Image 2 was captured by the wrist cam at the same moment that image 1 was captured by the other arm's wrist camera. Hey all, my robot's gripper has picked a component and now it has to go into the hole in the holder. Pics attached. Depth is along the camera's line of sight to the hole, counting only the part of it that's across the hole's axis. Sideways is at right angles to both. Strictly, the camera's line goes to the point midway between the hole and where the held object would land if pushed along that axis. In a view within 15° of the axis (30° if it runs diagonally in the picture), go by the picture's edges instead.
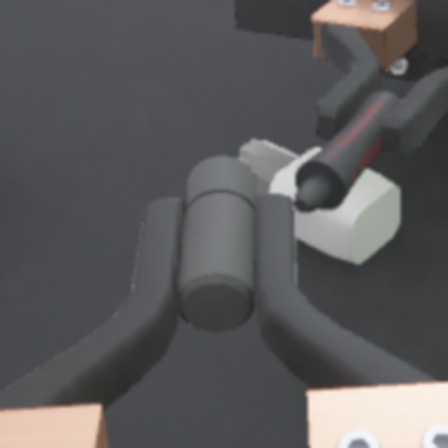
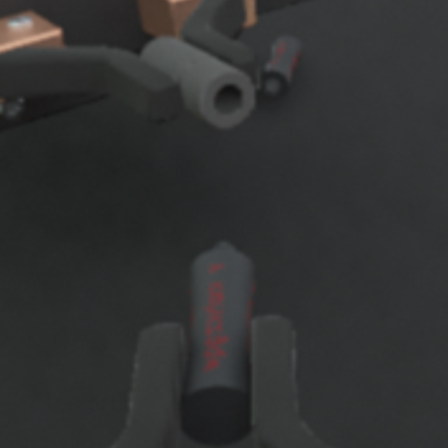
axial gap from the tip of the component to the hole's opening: 13.3 mm
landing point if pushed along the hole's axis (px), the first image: (304, 264)
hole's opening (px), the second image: (228, 100)
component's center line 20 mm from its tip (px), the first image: (355, 148)
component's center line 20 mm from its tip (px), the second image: (220, 340)
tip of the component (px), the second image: (223, 249)
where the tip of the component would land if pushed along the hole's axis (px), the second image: (183, 217)
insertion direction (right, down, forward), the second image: [-0.56, -0.28, 0.78]
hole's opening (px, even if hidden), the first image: (222, 182)
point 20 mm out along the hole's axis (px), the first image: (226, 102)
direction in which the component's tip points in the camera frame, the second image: [-0.09, -0.48, 0.87]
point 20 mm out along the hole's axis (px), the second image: (296, 138)

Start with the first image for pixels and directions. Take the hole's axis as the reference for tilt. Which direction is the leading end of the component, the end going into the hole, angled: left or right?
left

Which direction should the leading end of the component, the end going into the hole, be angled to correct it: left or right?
right
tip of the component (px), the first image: (301, 206)

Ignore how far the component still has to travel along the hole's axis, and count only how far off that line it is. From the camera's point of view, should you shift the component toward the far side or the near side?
The near side

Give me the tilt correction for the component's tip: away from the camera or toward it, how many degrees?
Away from the camera, 4.8°

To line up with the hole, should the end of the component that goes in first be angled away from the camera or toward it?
away
